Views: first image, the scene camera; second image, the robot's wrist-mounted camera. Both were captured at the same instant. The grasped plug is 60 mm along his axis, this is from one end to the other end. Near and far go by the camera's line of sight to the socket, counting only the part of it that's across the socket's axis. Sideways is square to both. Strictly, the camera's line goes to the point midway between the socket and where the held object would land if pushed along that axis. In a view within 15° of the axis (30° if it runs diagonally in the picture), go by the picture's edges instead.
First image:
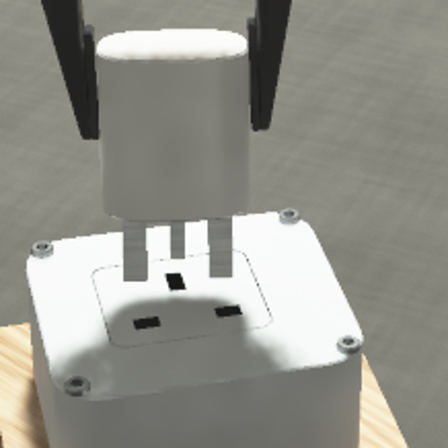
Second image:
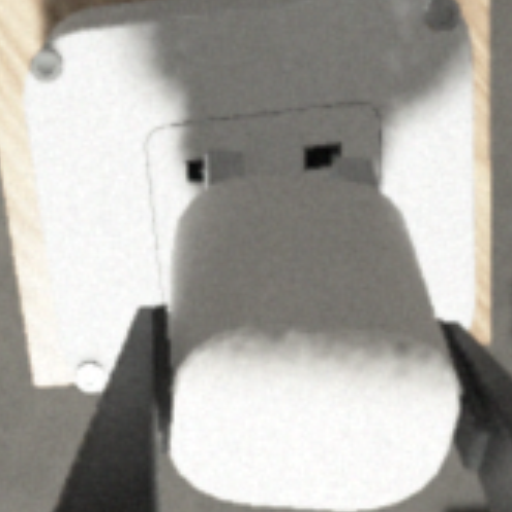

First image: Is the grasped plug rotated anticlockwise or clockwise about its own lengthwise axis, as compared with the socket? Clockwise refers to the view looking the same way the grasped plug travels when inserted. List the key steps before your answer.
Across its tip, its midline runs from [124, 266] to [231, 263]
Matched to the socket, that would run from [124, 270] to [230, 259]
So it's rolled about 10° clockwise
So: Clockwise
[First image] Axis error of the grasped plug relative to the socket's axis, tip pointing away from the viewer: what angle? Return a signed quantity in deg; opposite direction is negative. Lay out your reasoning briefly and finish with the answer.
If it were straight, the grasped plug would be seen about 56° from end-on
It's seen about 69° from end-on
Its rear end leans 69 - 56 = 13° away from the viewer, so its tip points toward the viewer
So: -13
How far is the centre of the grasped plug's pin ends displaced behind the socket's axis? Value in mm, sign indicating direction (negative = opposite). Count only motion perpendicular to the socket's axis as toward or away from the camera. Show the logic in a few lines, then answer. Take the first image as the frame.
The first image: tip at [178, 264], socket at [180, 297]
The second image: tip at [279, 210], socket at [266, 211]
Let g be the gap along the axis, d the offset away from the first image's camera, and s the offset to the right in the first image
s ≈ -0.6 mm
In the first image it looks 8.5 mm out along the axis: 0.82 g + 0.58 d = 8.5
In the second image it looks 0.4 mm out along the axis: 0.29 g + 0.88 d - 0.38 s = 0.4
Solving: g = 13.3 mm, d = -4.2 mm
So: -4.2
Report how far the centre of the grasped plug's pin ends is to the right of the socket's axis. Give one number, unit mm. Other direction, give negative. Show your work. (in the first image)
Tip at [178, 264], socket at [180, 297]
Gap along the axis ≈ 13.3 mm
Pushed straight in, it lands at [178, 305]
Its miss has a component of 2.1 px to the left
Scale that way ≈ 3.74 px/mm
Offset = 2.1 / 3.74 = 0.6 mm
So: -0.6
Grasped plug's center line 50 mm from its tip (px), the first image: [173, 83]
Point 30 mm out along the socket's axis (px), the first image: [178, 203]
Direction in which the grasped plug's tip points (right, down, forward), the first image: [-0.01, 0.96, 0.27]
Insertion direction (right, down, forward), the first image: [-0.04, 0.87, 0.49]
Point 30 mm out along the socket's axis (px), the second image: [282, 260]
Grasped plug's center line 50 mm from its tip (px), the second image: [303, 379]
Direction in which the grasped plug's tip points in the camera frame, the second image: [0.09, -0.58, 0.81]
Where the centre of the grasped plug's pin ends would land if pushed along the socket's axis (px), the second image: [272, 191]
